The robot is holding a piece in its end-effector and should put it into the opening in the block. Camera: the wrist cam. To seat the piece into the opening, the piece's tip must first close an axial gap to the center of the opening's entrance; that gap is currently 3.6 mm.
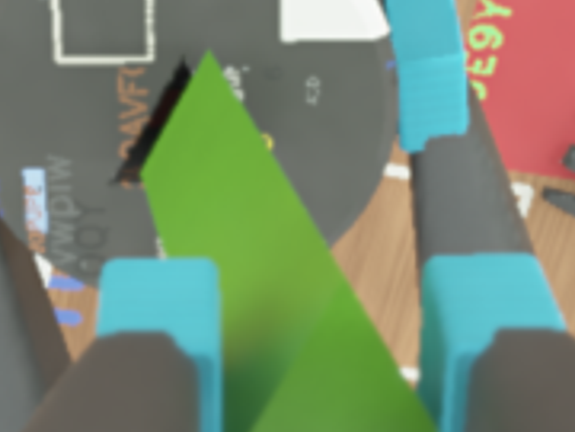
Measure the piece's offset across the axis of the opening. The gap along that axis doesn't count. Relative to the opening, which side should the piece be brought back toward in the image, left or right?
Left

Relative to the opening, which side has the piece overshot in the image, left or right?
Right

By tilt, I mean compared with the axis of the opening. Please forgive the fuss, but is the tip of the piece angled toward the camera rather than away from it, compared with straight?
No

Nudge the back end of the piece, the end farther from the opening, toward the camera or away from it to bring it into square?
Away from it

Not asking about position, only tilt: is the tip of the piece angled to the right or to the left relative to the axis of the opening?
Left

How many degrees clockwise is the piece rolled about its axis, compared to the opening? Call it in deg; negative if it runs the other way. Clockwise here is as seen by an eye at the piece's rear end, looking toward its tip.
0

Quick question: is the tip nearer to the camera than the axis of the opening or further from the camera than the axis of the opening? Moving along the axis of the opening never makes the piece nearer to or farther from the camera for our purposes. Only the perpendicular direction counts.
Nearer

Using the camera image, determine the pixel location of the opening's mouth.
(184, 142)

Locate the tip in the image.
(209, 130)

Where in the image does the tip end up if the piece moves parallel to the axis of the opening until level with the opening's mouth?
(209, 119)

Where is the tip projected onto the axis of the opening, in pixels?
(184, 153)
